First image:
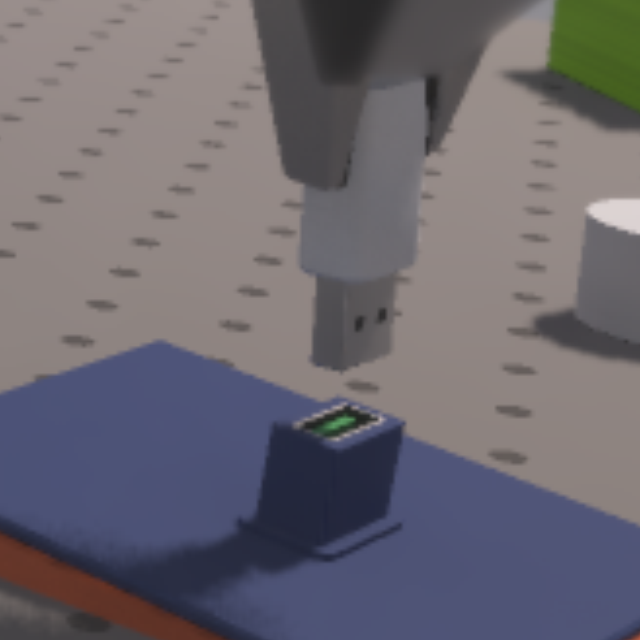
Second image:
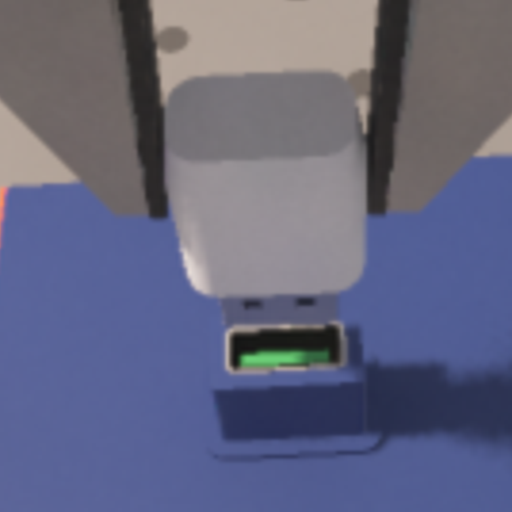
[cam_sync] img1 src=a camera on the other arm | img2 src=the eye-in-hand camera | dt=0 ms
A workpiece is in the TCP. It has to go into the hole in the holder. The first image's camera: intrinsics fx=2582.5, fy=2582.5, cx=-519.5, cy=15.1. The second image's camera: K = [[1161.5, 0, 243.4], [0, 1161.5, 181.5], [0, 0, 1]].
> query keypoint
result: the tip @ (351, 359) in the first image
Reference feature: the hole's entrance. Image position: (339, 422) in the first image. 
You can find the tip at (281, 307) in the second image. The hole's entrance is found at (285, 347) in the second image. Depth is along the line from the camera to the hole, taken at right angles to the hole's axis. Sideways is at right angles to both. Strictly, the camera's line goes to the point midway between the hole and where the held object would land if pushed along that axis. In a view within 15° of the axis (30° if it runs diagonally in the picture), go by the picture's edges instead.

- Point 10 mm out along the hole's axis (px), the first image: (353, 348)
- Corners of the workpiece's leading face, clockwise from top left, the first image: (309, 364), (359, 346), (392, 354), (342, 373)
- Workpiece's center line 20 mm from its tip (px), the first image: (362, 204)
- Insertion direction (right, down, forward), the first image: [-0.09, 0.96, 0.25]
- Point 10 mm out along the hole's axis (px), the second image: (280, 299)
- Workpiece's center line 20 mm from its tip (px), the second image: (271, 213)
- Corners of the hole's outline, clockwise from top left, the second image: (229, 331), (339, 325), (342, 364), (230, 370)
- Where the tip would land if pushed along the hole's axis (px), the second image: (285, 347)
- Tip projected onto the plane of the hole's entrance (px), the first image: (339, 422)
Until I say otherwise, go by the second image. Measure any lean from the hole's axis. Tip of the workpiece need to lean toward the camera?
Yes
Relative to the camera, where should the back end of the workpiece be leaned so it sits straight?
Away from the camera
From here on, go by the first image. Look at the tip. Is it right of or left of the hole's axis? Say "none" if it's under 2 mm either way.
none
